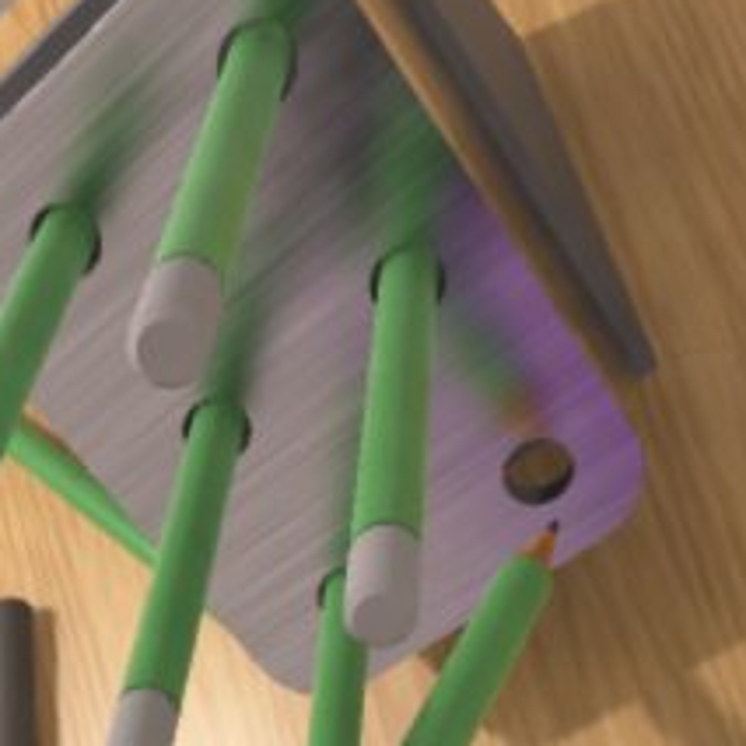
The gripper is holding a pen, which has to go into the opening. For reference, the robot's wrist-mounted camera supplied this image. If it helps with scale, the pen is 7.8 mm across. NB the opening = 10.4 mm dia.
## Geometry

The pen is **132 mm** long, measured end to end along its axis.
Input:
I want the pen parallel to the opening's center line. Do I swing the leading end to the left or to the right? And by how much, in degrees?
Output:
Left, 16 degrees
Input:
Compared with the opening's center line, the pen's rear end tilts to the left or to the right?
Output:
Left
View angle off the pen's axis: 30 degrees
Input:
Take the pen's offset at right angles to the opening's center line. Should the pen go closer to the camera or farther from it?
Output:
Closer
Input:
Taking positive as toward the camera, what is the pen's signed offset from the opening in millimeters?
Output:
-2.7 mm
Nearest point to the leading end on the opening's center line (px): x=539, y=506
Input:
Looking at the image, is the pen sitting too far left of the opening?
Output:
No
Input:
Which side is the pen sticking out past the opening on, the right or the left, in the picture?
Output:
right
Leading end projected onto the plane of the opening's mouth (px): x=553, y=487
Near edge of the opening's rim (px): x=536, y=438
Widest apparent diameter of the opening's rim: 75 px
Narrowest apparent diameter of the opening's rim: 65 px
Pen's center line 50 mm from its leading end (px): x=453, y=712
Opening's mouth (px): x=538, y=472
